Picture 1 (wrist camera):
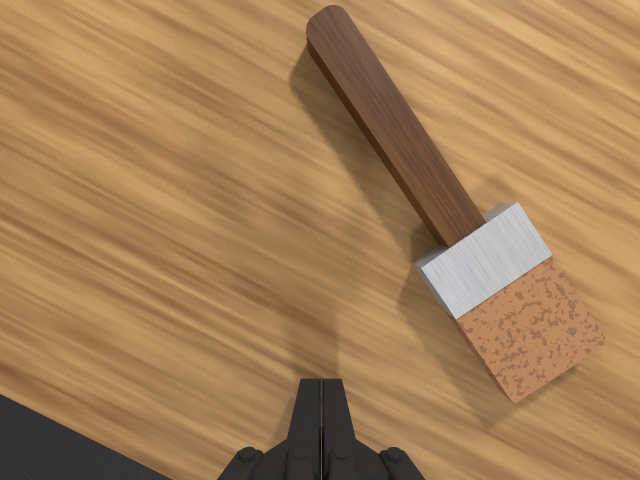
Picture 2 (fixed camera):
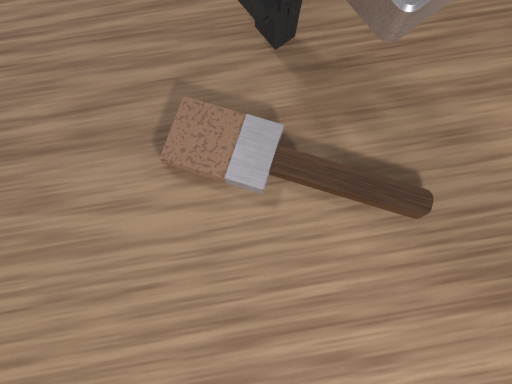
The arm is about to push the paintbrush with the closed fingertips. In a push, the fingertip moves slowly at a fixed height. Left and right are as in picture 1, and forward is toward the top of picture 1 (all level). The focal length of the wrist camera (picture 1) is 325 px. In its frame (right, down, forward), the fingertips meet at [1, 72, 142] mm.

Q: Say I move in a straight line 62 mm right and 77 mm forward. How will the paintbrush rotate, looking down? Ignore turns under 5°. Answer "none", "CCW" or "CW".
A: none
